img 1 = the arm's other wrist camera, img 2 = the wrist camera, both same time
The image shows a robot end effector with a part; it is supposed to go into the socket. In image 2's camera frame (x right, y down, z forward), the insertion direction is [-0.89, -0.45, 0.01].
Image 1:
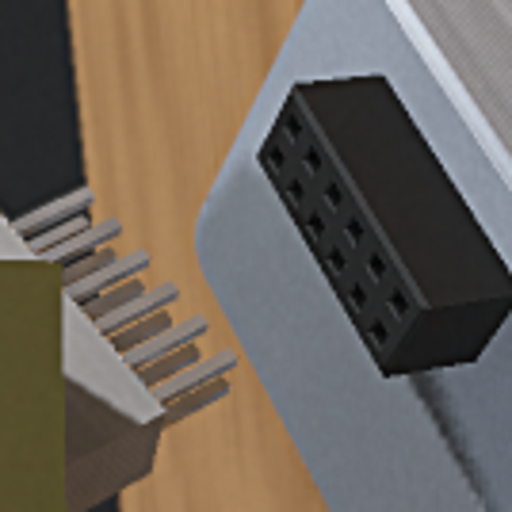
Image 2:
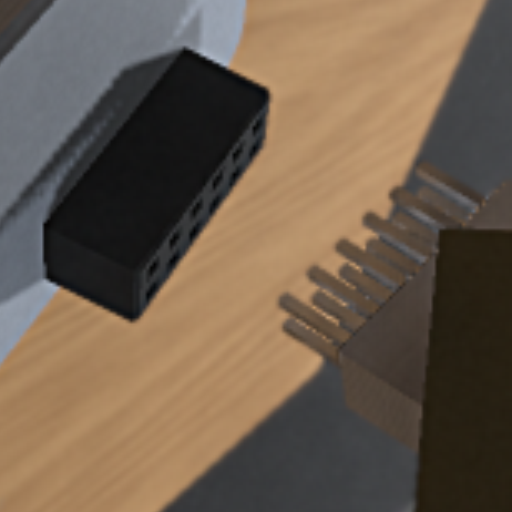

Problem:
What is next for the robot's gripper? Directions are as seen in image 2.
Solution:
Tilt the part's tail end 5° toward the top of the picture and 17° further from the camera, pivoting on its tip. Twist it 2° clockwise, as seen from its tail end. Move the part 2.7 mm toward the bottom of the picture and 3.8 mm further from the camera. Then slide it straight in.
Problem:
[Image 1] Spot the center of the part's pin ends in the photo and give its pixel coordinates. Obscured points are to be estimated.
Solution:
[156, 287]
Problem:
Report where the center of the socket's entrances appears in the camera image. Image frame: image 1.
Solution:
[334, 228]
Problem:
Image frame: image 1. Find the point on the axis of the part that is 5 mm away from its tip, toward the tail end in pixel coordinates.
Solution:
[101, 316]
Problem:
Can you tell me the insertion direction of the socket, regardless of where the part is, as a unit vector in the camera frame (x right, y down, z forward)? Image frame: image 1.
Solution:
[0.90, -0.13, 0.41]
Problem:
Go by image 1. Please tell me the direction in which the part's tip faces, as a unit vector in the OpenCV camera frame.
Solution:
[0.83, -0.42, 0.36]
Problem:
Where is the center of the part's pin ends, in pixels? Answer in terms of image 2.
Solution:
[354, 243]
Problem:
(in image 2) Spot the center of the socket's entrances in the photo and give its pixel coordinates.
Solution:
[206, 205]
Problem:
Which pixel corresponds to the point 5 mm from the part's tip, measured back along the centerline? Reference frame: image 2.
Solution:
[400, 272]
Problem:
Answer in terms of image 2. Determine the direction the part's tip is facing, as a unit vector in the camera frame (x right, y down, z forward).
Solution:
[-0.82, -0.49, 0.30]
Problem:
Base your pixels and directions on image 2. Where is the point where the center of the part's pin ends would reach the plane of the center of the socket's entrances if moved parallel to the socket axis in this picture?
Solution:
[211, 172]
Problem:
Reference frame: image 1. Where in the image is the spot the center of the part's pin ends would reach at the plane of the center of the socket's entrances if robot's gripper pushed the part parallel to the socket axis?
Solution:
[309, 265]
